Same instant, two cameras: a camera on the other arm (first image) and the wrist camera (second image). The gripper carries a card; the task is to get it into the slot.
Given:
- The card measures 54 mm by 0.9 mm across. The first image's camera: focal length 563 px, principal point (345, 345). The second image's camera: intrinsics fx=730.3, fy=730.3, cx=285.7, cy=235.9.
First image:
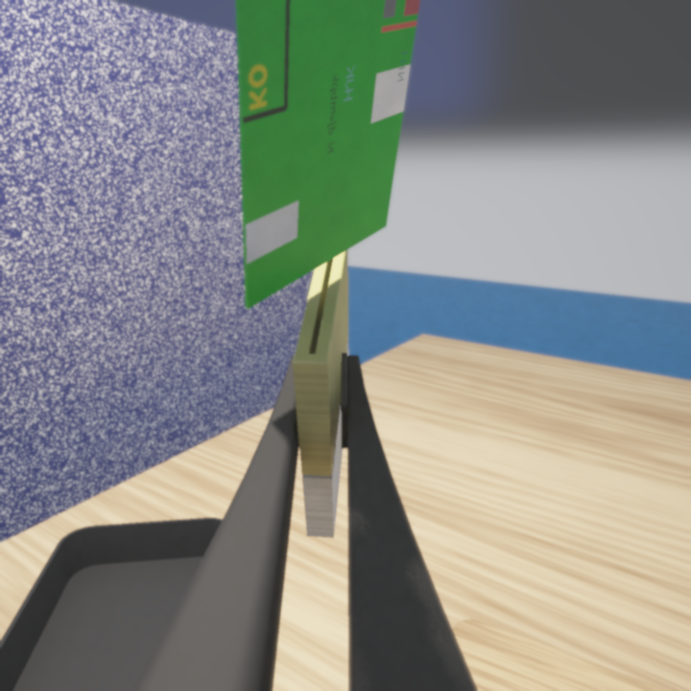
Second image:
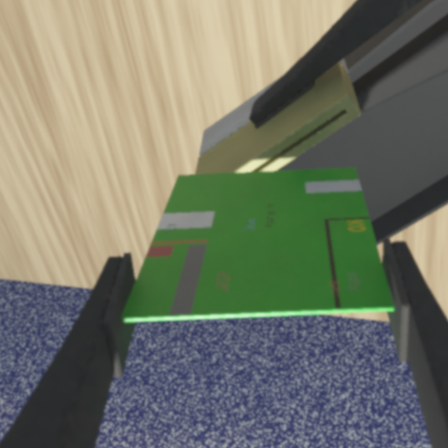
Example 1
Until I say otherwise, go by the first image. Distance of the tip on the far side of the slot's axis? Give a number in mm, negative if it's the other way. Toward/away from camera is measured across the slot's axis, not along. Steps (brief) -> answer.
The first image: tip at (324, 262), slot at (324, 287)
The second image: tip at (266, 172), slot at (272, 159)
Let g be the gap along the axis, d the offset away from the first image's camera, and s the offset to the right in the first image
s ≈ 0.1 mm
In the first image it looks 6.0 mm out along the axis: 0.86 g + 0.51 d = 6.0
In the second image it looks -1.9 mm across the axis (right is positive): -0.74 d - 0.67 s = -1.9
Solving: g = 5.5 mm, d = 2.5 mm
So: 2.5
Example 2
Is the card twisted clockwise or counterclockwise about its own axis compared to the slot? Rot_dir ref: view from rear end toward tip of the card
Clockwise
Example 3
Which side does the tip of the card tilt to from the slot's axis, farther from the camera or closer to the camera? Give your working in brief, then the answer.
Tip at (324, 262)
50 mm back along its center line: (341, 38)
If it were straight, that would be at (316, 34)
The difference has a component of 2.4 px closer to the camera
At about 0.82 px/mm, that's 2.4 / 0.82 = 2.9 mm
Its rear end leans asin(2.9 / 50) = 3° that way, so its tip points farther from the camera
So: Farther
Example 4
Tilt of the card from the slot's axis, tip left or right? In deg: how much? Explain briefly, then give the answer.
Tip at (324, 262)
50 mm back along its center line: (341, 38)
If it were straight, that would be at (316, 34)
The difference has a component of 24.3 px right
At about 5.18 px/mm, that's 24.3 / 5.18 = 4.7 mm
Its rear end leans asin(4.7 / 50) = 5° that way, so its tip points left
So: Left, 5°
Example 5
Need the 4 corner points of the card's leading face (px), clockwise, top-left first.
(249, 305), (380, 227), (383, 228), (252, 307)
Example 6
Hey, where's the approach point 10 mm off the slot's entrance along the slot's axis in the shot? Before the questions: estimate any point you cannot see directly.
(323, 251)
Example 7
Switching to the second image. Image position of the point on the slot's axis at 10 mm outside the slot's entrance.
(273, 173)
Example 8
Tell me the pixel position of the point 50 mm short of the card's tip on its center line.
(262, 239)
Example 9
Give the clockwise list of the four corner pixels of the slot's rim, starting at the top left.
(204, 202), (342, 110), (345, 114), (207, 205)
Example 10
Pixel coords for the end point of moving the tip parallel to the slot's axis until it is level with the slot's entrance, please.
(266, 164)
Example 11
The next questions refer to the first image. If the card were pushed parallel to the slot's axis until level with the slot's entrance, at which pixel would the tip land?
(325, 282)
